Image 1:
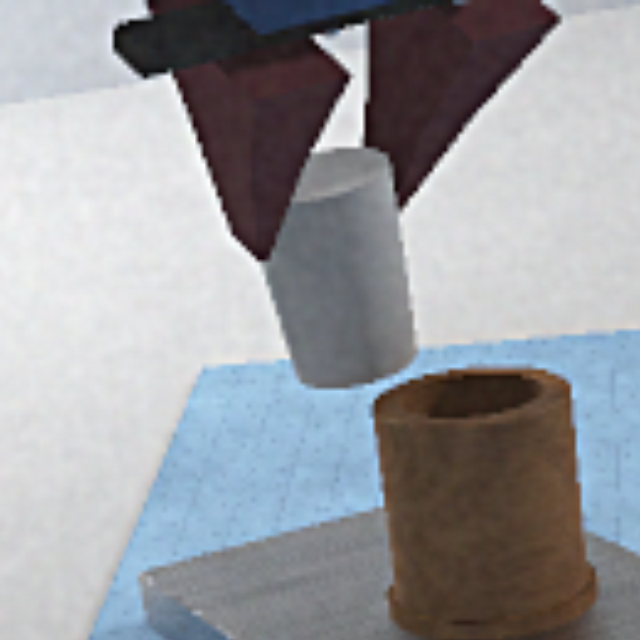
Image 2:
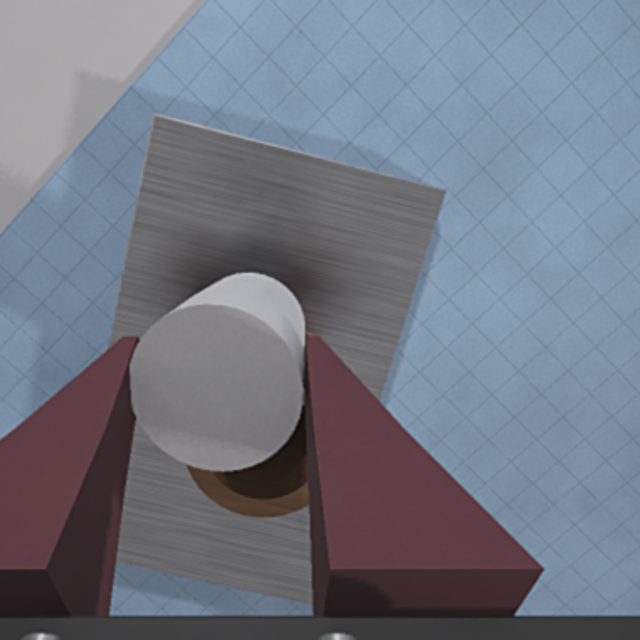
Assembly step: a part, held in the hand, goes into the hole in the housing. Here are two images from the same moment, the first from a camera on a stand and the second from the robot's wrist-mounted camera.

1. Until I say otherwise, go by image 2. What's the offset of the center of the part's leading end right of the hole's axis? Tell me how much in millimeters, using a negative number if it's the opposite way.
-5.3
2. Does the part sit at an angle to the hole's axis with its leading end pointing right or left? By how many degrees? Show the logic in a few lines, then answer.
Leading end at (249, 327)
30 mm back along its center line: (225, 369)
If it were straight, that would be at (244, 367)
The difference has a component of 18.9 px left
At about 5.09 px/mm, that's 18.9 / 5.09 = 3.7 mm
Its tail end leans asin(3.7 / 30) = 7° that way, so its leading end points right
Answer: right, 7°
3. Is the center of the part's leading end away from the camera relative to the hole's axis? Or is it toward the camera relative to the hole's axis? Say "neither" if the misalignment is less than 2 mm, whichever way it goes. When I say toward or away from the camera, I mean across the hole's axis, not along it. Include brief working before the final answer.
Image 2: leading end at (249, 327), hole at (263, 446)
Image 1: leading end at (356, 363), hole at (471, 395)
Let g be the gap along the axis, d the offset away from image 2's camera, and s the offset to the right in image 2
s ≈ -5.3 mm
In image 2 it looks -28.3 mm out along the axis: 0.44 g + 0.9 d + 0.03 s = -28.3
In image 1 it looks 9.2 mm out along the axis: 0.96 g - 0.22 d + 0.17 s = 9.2
Solving: g = 3.0 mm, d = -32.7 mm
Answer: toward
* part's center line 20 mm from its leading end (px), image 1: (336, 273)
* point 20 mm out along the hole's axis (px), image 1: (460, 299)
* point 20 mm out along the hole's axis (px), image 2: (262, 486)
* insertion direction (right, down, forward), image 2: [0.00, -0.22, 0.97]
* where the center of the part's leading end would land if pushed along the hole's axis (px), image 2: (250, 324)
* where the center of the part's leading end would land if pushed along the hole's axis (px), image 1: (358, 376)
